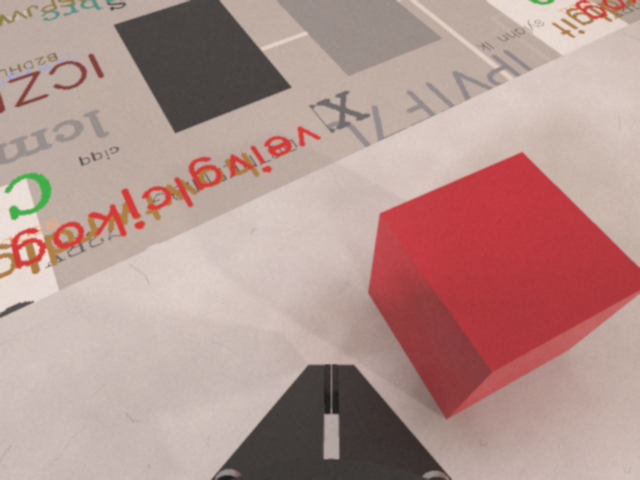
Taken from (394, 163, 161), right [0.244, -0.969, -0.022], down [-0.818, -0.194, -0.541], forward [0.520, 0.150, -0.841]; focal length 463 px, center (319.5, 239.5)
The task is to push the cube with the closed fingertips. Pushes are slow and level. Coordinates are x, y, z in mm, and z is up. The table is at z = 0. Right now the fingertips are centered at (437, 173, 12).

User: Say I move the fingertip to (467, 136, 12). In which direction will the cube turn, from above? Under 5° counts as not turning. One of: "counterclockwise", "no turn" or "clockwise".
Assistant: no turn

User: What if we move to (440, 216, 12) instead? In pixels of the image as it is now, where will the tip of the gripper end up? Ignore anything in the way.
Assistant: (210, 335)

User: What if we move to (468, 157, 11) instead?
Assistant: (396, 299)

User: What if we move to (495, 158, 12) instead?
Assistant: (405, 236)
